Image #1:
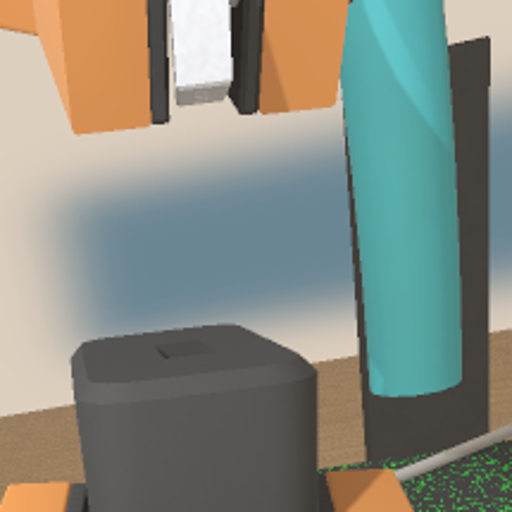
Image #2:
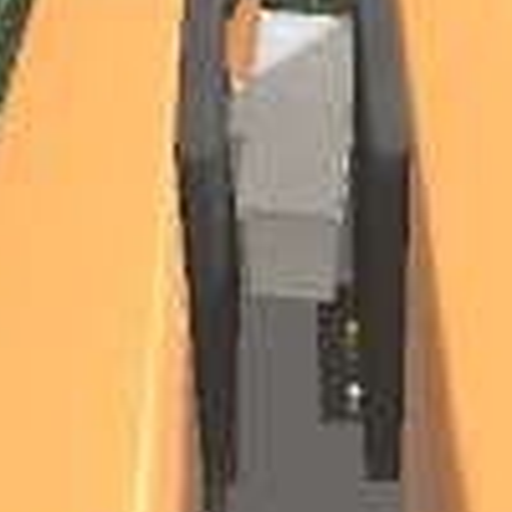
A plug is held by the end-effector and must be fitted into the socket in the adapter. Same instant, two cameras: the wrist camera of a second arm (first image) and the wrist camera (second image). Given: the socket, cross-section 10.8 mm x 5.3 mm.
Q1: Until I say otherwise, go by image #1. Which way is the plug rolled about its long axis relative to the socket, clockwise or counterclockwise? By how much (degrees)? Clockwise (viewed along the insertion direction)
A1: 8 deg clockwise

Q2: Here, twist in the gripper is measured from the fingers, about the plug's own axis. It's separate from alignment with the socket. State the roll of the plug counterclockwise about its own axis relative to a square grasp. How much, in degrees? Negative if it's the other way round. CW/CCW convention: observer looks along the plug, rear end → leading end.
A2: -8

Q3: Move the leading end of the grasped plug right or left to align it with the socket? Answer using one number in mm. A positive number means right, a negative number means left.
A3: -3.8

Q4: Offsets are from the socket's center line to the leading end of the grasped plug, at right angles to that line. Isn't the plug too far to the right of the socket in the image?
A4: Yes

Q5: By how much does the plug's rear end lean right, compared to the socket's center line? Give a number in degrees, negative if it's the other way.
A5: 0
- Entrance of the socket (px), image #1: [182, 348]
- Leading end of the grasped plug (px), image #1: [202, 96]
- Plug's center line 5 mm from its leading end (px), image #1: [198, 33]
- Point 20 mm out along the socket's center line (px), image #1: [166, 139]
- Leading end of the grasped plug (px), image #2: [301, 220]
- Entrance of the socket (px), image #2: [353, 351]
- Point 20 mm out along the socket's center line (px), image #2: [360, 252]
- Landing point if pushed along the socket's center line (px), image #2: [303, 340]
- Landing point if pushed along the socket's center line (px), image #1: [217, 345]
